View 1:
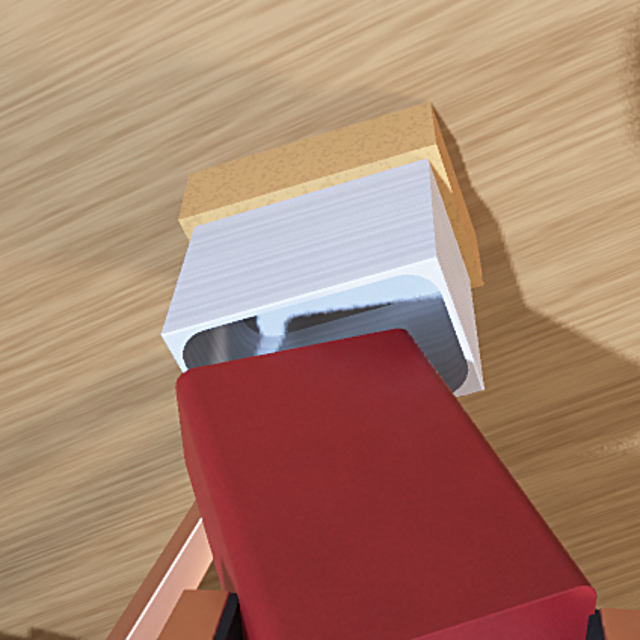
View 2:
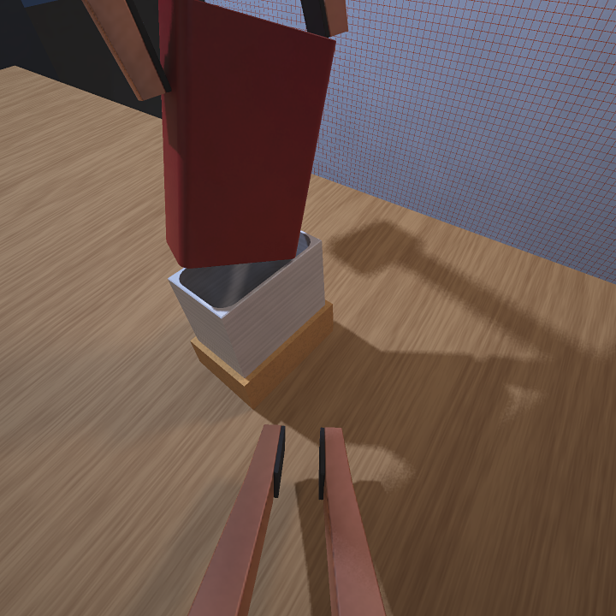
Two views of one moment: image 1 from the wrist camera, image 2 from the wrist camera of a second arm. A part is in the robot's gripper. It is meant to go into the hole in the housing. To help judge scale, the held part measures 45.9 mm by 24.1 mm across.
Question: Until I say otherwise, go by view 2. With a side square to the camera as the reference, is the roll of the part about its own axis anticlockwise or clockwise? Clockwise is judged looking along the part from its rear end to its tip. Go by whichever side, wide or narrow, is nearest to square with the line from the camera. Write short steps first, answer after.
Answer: Across its tip, its midline runs from (172, 253) to (285, 245)
Square to the camera, that would run from (171, 241) to (291, 255)
So it's rolled about 23° anticlockwise
Answer: Anticlockwise
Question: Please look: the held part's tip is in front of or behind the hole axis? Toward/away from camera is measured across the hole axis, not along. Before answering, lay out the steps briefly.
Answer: View 2: tip at (233, 248), hole at (247, 258)
View 1: tip at (300, 399), hole at (327, 364)
Let g be the gap along the axis, d the offset away from view 2's camera, and s the offset to the right in view 2
s ≈ -4.3 mm
In view 2 it looks 4.7 mm out along the axis: 0.78 g + 0.63 d + 0.01 s = 4.7
In view 1 it looks 7.1 mm out along the axis: 0.62 g - 0.78 d + 0.11 s = 7.1
Solving: g = 8.5 mm, d = -3.0 mm
Answer: In front
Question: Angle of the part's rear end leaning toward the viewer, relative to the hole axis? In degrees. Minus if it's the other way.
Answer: -9
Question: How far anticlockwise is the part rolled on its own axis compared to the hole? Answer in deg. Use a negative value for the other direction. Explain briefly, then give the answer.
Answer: Across its tip, its midline runs from (172, 253) to (285, 245)
Matched to the hole, that would run from (181, 263) to (274, 237)
So it's rolled about 19° clockwise
Answer: -19
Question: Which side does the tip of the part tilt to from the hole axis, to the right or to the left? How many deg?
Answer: Left, 18 deg
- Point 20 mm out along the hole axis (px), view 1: (322, 432)
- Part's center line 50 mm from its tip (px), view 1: (388, 579)
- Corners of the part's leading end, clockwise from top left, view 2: (164, 238), (272, 232), (298, 258), (181, 269)
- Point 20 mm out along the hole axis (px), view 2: (236, 217)
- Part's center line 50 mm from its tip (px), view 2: (244, 106)
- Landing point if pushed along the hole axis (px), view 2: (238, 265)
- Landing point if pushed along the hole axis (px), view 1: (303, 371)
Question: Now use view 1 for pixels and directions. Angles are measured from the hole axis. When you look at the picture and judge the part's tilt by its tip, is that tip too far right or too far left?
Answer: The tip is too far left.
